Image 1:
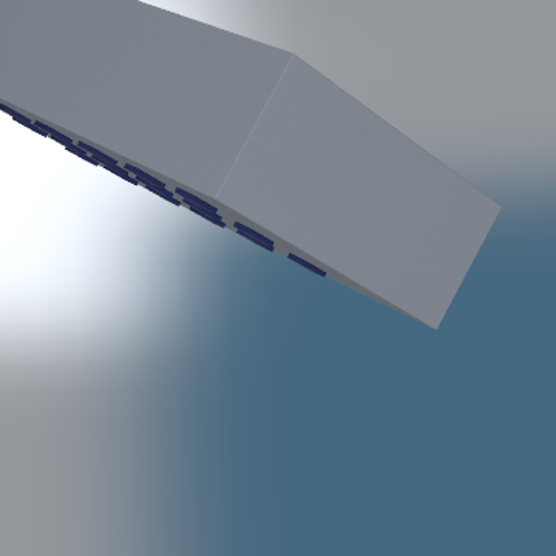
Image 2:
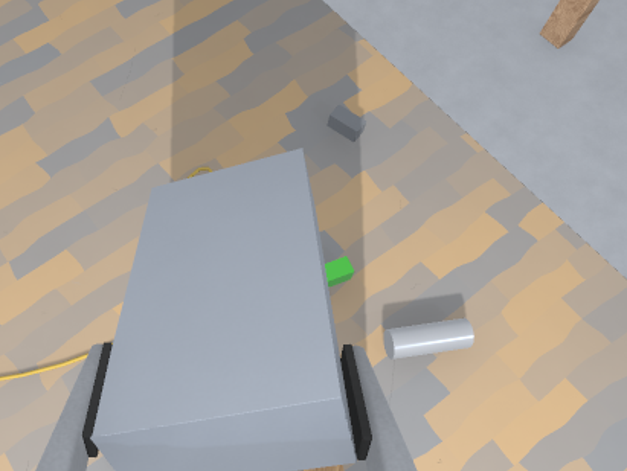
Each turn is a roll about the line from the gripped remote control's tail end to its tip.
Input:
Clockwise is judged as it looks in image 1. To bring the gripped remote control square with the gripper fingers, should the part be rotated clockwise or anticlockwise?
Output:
Anticlockwise
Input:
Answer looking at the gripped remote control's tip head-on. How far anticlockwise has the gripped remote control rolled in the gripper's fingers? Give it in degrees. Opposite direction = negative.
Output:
-17
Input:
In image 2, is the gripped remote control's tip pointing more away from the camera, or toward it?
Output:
Away
